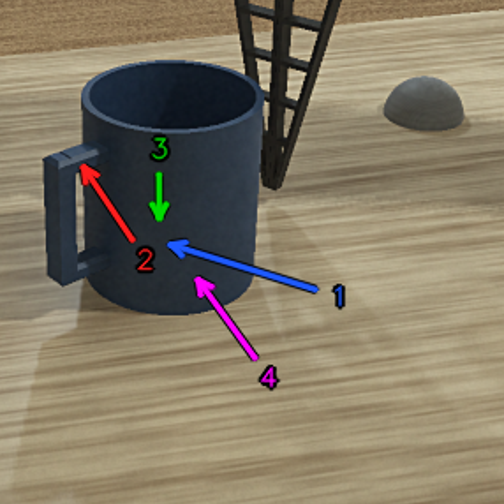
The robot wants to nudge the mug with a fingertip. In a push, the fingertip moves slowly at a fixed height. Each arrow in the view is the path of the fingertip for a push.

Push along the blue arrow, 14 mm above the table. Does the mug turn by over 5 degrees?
Yes.
